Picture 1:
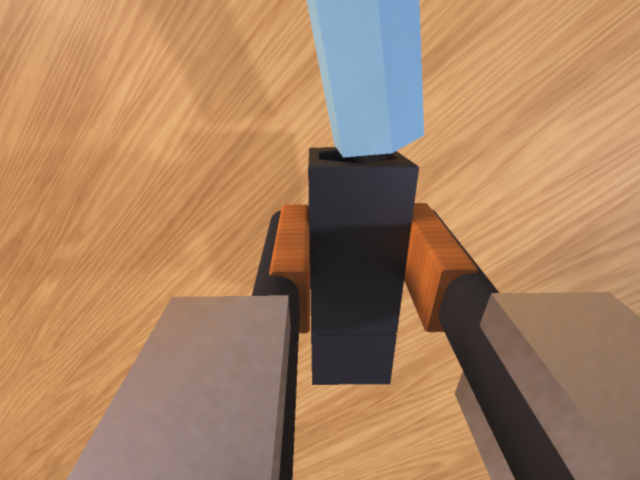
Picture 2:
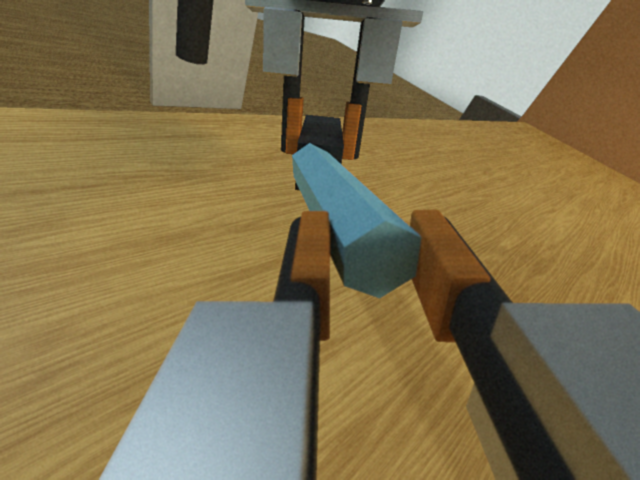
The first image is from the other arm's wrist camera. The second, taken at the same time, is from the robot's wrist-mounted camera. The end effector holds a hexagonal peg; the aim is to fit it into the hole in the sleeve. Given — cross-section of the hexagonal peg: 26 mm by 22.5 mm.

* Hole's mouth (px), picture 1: (355, 155)
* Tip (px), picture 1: (376, 140)
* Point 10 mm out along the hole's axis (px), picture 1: (357, 120)
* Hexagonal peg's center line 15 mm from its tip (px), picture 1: (369, 84)
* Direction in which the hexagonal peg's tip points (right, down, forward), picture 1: [0.23, 0.82, 0.52]
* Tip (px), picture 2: (310, 164)
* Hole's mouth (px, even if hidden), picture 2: (318, 169)
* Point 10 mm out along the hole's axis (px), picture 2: (317, 175)
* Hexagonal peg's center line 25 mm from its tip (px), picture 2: (318, 175)
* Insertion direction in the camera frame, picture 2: [0.05, -0.54, 0.84]
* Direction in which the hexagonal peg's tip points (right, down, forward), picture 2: [-0.18, -0.44, 0.88]
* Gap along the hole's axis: 5 mm
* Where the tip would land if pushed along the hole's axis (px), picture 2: (311, 161)
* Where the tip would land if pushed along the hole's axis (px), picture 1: (375, 157)
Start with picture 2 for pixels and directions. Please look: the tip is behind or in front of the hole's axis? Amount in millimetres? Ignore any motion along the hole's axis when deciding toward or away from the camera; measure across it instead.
In front, 4 mm
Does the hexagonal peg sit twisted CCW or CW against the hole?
It sits twisted 6.6° CCW.
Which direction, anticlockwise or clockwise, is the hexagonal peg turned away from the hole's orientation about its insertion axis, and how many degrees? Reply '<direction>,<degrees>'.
anticlockwise,6.6
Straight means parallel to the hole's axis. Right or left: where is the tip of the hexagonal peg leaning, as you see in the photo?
left
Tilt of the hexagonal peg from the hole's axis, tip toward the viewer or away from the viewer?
Away
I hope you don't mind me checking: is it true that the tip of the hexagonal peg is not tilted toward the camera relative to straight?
Yes
